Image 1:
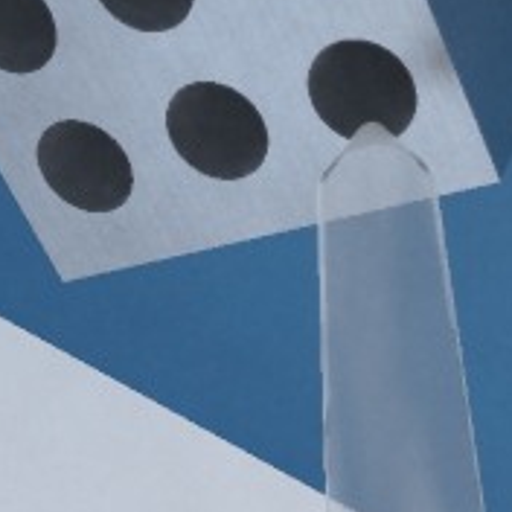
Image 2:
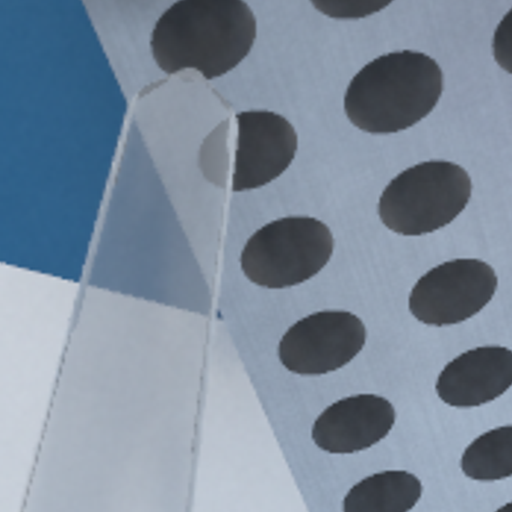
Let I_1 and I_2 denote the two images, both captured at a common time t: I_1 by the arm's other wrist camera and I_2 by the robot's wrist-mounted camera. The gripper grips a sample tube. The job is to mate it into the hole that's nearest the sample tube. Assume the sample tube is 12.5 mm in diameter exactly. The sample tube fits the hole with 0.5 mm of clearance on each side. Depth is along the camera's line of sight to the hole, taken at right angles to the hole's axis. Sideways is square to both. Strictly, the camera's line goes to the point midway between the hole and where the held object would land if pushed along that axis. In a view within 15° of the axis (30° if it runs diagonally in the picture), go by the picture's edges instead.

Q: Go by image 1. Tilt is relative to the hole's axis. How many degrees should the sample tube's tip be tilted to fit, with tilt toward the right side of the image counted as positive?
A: 21°

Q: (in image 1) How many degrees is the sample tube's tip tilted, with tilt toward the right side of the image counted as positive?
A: -21°

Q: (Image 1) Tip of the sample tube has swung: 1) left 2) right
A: 1

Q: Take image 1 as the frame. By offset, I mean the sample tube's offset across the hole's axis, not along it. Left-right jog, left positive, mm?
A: 4 mm

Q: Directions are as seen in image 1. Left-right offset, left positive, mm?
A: -4 mm

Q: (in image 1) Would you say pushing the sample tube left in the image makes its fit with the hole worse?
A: No
